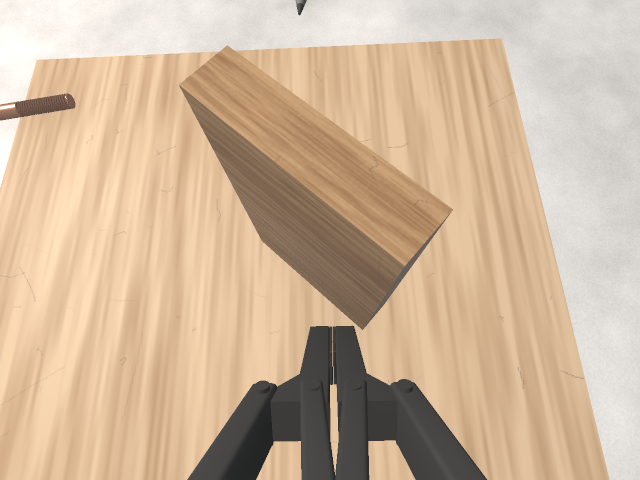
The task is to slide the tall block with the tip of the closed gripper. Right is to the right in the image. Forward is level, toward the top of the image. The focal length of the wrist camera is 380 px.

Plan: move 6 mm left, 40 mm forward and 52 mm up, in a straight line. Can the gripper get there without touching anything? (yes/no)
no
